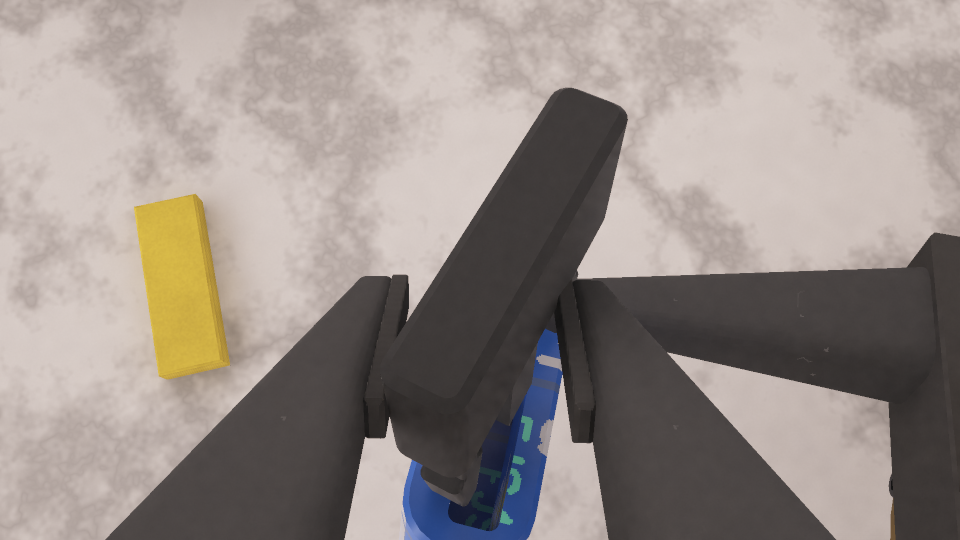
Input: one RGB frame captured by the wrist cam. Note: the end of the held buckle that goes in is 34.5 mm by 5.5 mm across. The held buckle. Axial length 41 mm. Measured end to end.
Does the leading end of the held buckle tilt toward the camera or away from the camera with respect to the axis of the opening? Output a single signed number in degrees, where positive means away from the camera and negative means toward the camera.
3.6
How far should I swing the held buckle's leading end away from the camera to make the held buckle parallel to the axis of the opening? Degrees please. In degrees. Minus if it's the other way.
-3.6
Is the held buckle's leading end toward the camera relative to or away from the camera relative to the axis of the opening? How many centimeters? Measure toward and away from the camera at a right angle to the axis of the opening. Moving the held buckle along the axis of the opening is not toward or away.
Toward, 0.03 cm
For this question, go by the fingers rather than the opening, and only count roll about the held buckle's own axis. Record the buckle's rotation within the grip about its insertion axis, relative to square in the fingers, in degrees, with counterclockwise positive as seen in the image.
-26.6°
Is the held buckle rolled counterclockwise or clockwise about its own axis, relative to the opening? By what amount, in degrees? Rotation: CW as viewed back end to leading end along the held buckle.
Clockwise, 14.9 degrees
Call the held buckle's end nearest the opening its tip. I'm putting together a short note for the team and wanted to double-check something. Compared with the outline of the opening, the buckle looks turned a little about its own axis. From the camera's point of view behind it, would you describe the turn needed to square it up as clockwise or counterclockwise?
Counterclockwise
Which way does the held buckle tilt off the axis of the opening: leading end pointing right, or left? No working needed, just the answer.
Right
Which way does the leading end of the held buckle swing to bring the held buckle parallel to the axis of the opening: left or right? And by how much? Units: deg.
Left, 4.7 degrees
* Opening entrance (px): (500, 400)
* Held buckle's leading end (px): (502, 397)
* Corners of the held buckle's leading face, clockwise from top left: (533, 299), (568, 315), (465, 508), (427, 488)
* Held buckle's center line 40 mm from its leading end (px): (514, 234)
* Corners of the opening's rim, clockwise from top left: (502, 287), (546, 298), (497, 533), (445, 520)
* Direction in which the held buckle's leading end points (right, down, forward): [0.00, 0.52, 0.86]
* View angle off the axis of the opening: 25.5 degrees
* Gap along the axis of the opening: 0.17 cm
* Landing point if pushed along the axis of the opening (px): (500, 402)
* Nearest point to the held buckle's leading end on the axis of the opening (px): (501, 395)
